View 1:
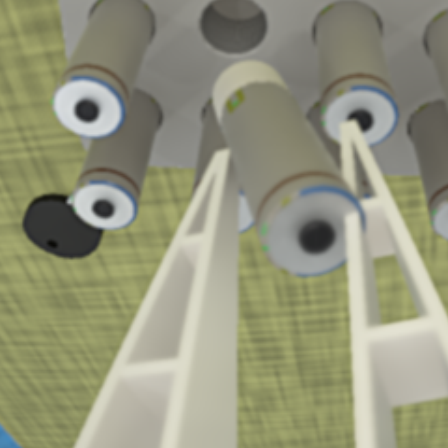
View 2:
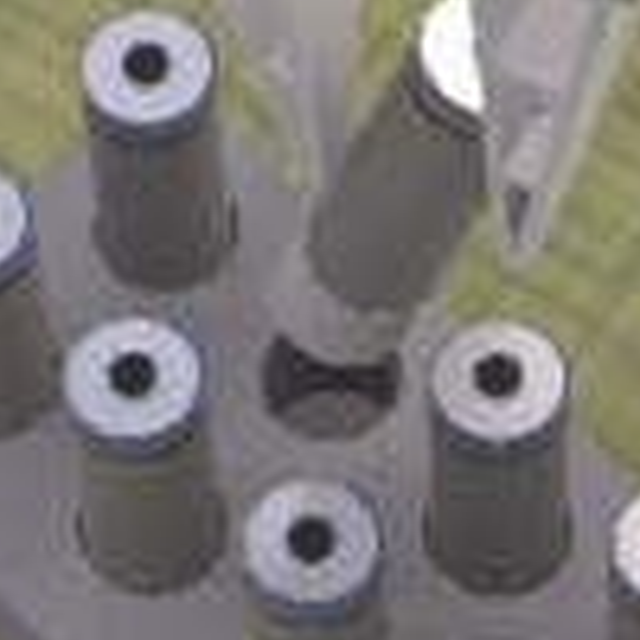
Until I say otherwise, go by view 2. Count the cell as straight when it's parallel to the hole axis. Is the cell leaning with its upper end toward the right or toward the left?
Its upper end is leaning toward the right.
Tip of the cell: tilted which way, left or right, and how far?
18° to the left
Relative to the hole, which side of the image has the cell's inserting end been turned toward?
Left
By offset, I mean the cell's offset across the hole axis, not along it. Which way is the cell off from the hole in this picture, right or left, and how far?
Right, 1.5 mm
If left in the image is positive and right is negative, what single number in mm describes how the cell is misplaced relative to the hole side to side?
-1.5 mm
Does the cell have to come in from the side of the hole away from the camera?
No
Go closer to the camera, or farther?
Farther.
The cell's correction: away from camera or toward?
Away from the camera.
